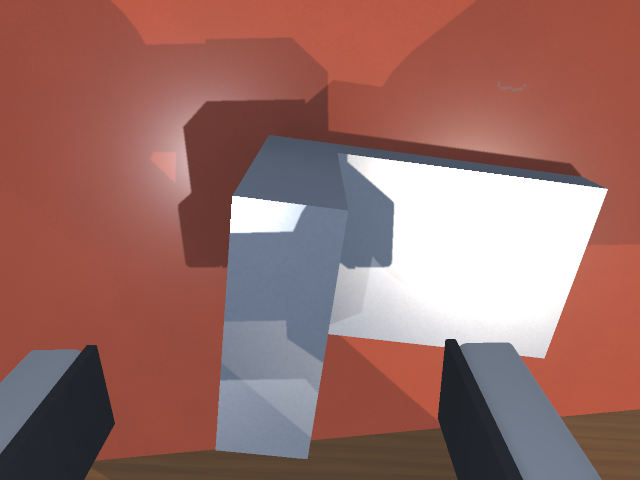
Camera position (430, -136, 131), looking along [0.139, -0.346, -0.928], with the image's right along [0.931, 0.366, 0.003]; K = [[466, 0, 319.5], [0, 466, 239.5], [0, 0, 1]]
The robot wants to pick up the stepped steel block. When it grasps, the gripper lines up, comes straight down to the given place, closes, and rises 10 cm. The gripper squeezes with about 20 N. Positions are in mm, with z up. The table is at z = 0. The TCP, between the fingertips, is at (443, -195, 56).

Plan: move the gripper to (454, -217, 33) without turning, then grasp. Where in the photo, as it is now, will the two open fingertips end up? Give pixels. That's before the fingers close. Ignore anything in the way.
(164, 401) and (416, 397)

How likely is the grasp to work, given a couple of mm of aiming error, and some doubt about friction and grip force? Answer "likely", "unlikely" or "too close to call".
too close to call

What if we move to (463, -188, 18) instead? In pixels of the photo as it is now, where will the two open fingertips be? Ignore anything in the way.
(243, 294) and (483, 290)

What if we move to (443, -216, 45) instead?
(108, 420) and (389, 416)

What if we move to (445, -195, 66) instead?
(94, 422) and (461, 416)

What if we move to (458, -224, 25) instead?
(182, 404) and (413, 400)
